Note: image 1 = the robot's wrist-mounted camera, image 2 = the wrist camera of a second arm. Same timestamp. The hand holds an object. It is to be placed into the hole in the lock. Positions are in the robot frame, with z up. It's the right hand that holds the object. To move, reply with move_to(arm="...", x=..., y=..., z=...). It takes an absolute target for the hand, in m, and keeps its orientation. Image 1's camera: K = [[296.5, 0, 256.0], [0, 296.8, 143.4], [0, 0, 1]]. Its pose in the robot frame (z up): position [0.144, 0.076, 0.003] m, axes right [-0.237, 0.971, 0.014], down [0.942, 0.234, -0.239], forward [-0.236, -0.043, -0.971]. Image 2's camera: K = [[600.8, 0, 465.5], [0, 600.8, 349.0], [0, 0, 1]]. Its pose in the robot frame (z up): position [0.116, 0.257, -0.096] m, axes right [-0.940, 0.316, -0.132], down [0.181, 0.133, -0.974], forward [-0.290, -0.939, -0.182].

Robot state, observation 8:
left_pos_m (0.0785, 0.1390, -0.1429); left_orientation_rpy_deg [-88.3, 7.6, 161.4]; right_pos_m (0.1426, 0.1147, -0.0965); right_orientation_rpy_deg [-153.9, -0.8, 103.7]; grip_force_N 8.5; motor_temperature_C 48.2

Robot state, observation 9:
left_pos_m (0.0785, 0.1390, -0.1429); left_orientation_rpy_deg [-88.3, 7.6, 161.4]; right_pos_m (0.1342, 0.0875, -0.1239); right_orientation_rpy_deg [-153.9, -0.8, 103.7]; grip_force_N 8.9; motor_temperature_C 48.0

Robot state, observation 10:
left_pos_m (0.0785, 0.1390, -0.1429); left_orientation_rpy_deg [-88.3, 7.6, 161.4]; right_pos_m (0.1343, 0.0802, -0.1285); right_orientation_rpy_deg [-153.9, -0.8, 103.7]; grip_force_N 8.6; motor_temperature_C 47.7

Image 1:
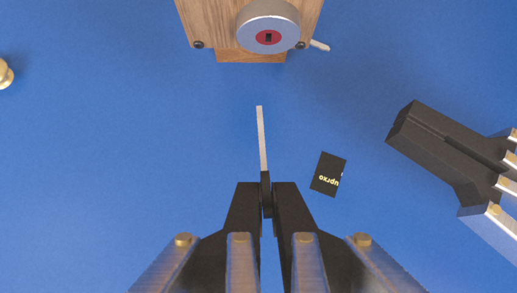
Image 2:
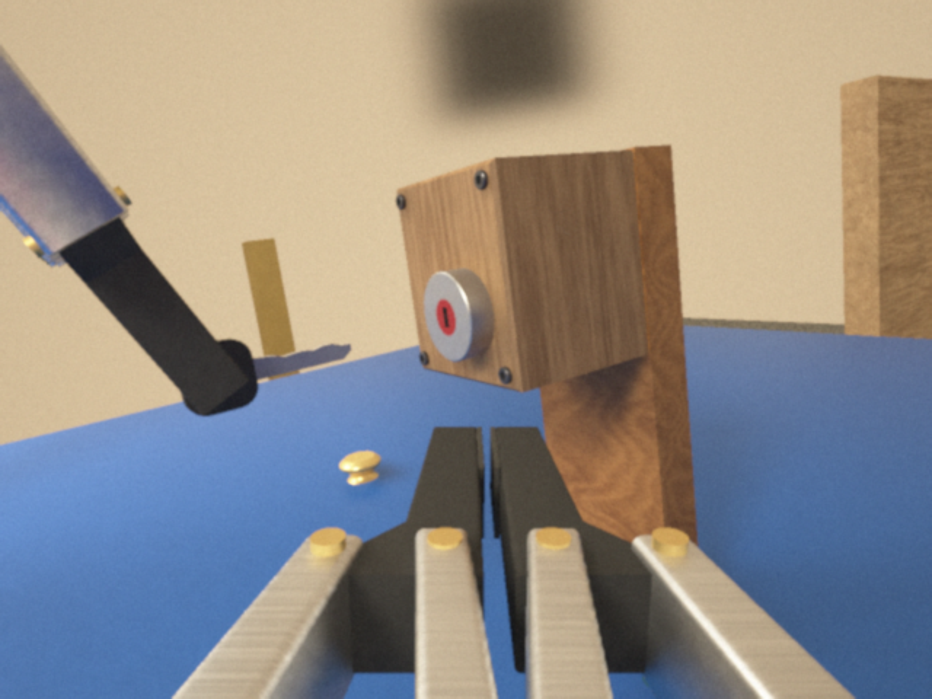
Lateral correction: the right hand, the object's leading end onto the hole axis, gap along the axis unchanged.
move_to(arm="right", x=0.1332, y=0.0846, z=-0.1252)
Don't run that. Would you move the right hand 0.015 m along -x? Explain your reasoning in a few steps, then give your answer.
Now at (0.1343, 0.0802, -0.1285)
Move by (-0.0150, 0.0000, 0.0000)
x: 0.1343 - 0.0150 = 0.1193
y: 0.0802 + 0.0000 = 0.0802
z: -0.1285 + 0.0000 = -0.1285
Final answer: move_to(arm="right", x=0.1193, y=0.0802, z=-0.1285)
